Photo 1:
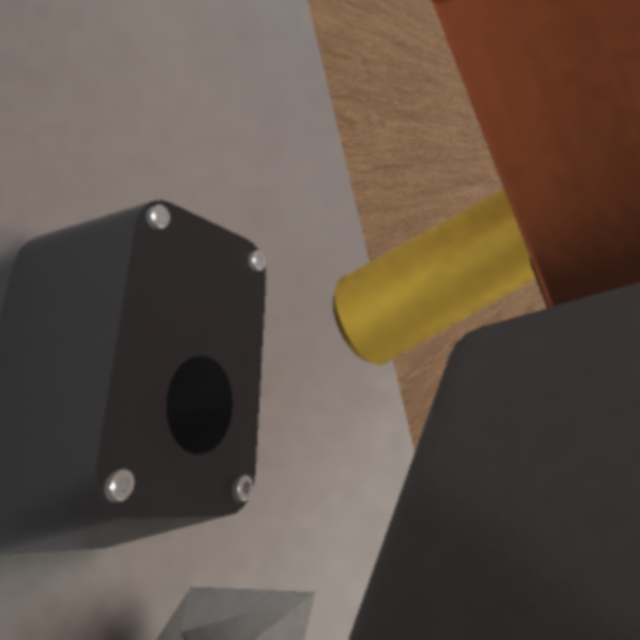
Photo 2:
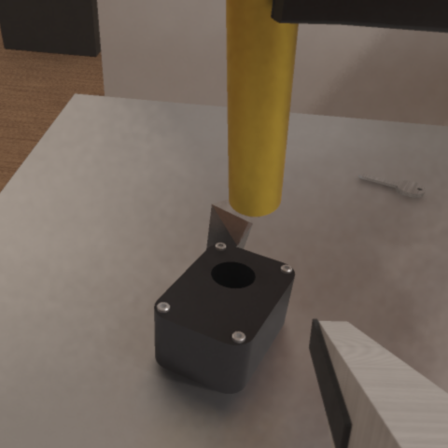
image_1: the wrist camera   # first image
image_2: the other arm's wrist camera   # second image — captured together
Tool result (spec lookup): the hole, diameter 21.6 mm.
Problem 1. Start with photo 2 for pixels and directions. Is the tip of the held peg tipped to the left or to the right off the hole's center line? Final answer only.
right
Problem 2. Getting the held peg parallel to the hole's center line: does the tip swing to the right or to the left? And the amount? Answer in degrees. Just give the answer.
left, 5°
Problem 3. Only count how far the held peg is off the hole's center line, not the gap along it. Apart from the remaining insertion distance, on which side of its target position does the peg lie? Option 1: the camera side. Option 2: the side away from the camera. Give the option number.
1
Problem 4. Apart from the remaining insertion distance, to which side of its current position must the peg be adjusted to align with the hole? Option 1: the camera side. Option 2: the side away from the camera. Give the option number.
2
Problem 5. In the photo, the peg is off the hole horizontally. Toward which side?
The right side
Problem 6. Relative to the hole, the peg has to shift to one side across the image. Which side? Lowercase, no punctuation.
left
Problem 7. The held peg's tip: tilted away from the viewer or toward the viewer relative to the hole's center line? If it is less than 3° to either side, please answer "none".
away
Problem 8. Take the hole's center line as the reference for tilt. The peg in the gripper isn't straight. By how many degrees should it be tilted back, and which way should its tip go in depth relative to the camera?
13°, tip toward the camera
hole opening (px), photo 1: x=201, y=403
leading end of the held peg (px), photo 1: x=355, y=324
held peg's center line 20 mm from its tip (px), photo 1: x=435, y=279
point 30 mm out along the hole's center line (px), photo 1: x=321, y=370
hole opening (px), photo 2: x=233, y=274
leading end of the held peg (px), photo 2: x=254, y=202
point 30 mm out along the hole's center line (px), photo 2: x=239, y=219
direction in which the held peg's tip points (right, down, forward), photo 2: [0.04, 0.56, 0.83]
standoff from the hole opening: 43 mm
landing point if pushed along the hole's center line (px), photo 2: x=243, y=285
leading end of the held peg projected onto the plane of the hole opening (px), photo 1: x=179, y=374
